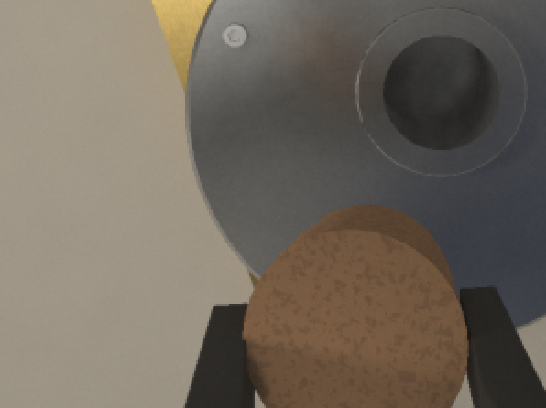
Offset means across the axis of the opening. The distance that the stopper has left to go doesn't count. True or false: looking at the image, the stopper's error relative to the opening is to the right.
False
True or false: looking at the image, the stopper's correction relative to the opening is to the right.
True
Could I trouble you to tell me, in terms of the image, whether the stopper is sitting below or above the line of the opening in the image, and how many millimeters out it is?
Below, 10.8 mm
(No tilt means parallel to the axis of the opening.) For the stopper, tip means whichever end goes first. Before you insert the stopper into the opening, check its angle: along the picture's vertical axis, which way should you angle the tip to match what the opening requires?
Up
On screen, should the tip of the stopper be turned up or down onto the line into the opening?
up
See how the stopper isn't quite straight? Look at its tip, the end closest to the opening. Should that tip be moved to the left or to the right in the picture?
Left
